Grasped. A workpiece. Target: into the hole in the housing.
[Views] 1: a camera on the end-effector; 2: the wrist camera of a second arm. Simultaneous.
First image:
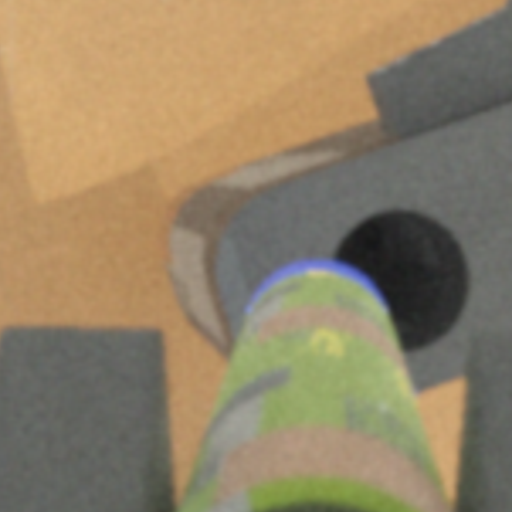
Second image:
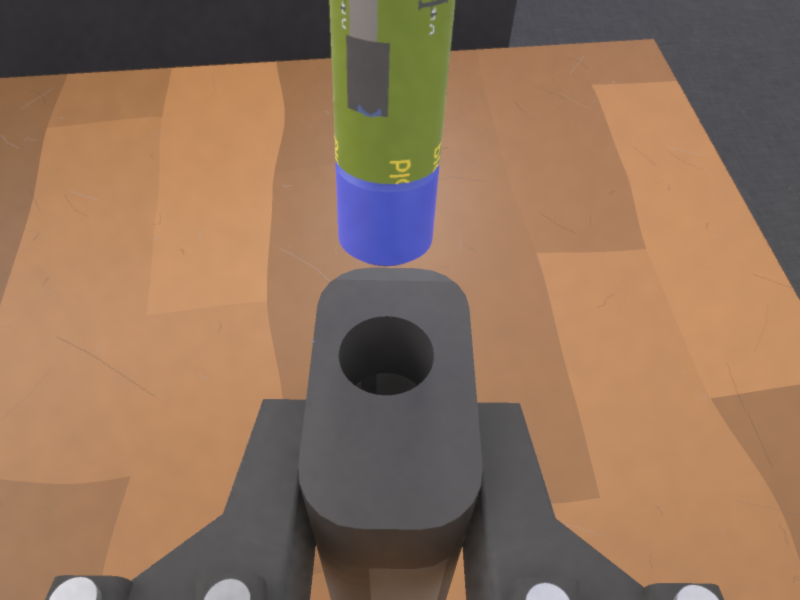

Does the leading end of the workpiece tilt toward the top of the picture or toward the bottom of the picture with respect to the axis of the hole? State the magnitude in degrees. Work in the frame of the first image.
up, 2°
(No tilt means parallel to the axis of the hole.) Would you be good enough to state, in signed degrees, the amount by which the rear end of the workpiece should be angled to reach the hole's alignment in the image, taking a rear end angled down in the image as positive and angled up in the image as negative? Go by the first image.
-2°
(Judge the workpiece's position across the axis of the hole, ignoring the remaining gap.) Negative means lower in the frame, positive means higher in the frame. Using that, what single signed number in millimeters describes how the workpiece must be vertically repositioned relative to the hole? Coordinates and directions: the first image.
+4 mm
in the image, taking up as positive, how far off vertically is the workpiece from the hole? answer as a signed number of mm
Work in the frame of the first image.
-4 mm
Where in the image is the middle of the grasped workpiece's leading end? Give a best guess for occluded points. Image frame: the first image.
(317, 332)
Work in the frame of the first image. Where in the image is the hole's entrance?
(399, 281)
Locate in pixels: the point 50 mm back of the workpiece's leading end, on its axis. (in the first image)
(316, 423)
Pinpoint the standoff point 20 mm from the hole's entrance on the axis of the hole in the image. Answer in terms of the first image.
(443, 294)
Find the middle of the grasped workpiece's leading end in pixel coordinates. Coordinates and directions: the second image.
(385, 241)
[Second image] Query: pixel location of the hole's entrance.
(386, 353)
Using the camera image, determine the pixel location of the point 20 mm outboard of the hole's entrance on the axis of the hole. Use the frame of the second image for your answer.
(386, 249)
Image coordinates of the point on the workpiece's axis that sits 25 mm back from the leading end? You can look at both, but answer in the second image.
(391, 44)
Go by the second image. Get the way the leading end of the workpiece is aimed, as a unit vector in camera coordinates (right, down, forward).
[-0.04, 0.73, 0.68]
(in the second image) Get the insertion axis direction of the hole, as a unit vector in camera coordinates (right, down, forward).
[-0.02, 0.63, 0.77]
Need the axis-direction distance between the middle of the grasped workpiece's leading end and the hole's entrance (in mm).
11 mm
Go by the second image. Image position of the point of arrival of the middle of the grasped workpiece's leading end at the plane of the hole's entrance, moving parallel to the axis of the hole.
(385, 298)
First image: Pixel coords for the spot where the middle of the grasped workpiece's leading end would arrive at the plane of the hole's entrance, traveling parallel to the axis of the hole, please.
(299, 322)
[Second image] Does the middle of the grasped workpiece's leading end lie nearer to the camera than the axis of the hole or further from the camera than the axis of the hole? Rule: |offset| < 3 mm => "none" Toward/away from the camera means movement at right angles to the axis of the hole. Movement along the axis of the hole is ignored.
further
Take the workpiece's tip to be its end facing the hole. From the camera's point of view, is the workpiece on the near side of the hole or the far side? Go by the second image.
The far side.
